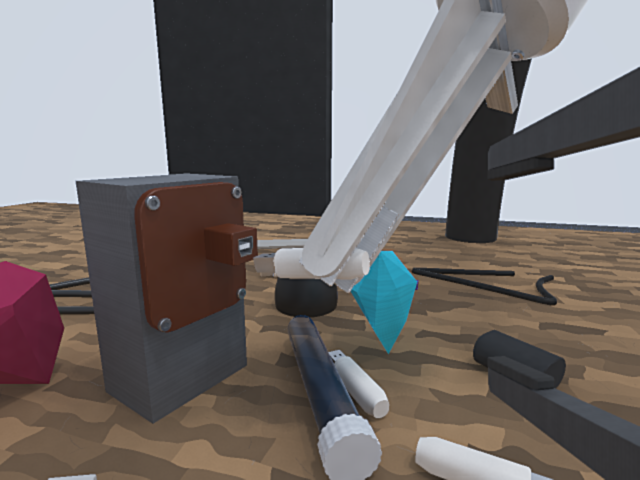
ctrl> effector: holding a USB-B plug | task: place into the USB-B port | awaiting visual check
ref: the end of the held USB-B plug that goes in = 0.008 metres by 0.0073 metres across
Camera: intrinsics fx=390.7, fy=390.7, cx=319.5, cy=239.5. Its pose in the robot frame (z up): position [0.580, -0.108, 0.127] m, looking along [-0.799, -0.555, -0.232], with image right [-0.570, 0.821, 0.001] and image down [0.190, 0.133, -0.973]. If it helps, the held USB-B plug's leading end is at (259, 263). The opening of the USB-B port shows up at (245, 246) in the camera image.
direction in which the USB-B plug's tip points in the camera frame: [-0.89, 0.03, 0.46]
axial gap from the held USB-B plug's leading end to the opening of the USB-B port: 9 mm
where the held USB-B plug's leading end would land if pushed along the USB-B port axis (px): (244, 259)
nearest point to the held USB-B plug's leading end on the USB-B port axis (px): (260, 249)
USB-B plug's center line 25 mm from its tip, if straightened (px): (302, 272)
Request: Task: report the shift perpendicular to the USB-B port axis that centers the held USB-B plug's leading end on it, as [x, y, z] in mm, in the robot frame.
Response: [-1.2, 0.0, 6.3]
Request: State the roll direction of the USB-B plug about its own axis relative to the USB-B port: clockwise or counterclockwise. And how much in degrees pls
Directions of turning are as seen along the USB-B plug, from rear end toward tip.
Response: counterclockwise, 1°
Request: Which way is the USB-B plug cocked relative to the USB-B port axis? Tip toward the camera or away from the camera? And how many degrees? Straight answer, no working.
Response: toward, 5°
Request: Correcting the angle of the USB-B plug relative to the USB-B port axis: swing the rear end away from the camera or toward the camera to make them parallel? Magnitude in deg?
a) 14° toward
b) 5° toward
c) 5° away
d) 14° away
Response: b
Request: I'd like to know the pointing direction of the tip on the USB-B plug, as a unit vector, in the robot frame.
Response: [0.15, -0.98, -0.13]
